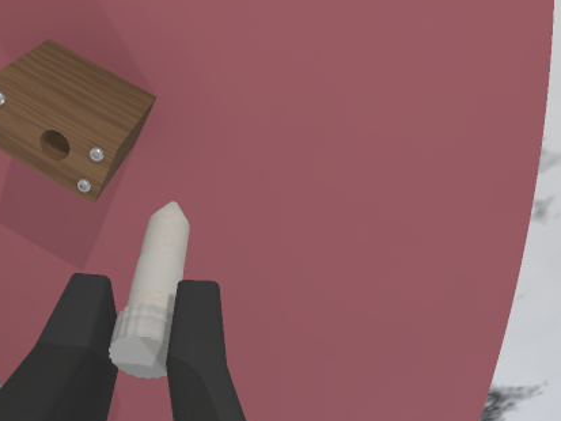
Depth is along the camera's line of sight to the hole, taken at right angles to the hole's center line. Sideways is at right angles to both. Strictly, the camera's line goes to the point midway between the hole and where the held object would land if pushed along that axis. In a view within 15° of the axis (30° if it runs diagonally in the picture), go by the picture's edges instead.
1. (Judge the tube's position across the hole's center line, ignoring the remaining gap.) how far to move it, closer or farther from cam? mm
farther, 30 mm
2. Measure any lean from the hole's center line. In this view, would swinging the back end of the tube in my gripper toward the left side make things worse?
No
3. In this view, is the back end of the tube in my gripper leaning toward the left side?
No
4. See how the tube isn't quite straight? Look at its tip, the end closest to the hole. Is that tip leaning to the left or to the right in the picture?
Left
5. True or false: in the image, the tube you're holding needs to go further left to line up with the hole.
True
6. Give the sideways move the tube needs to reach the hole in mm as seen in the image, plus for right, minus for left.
-38 mm
